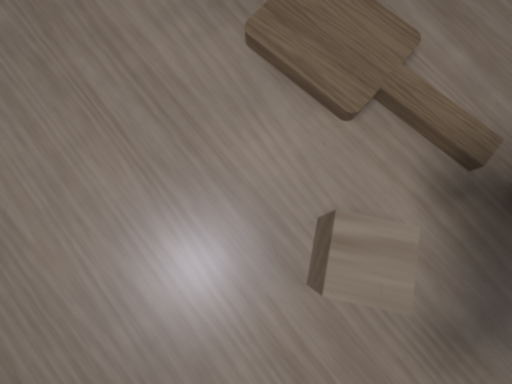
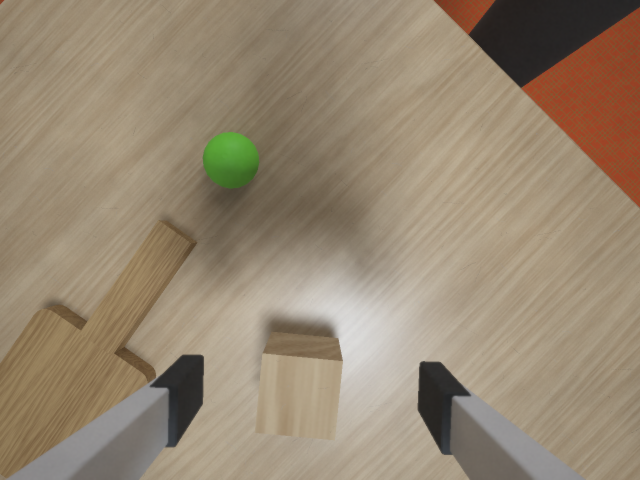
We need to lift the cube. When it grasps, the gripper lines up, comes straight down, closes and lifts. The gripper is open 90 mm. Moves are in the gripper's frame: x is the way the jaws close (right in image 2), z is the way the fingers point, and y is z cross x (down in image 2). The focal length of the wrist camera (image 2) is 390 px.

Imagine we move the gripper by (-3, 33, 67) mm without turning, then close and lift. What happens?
It's held firmly, and lifts cleanly.
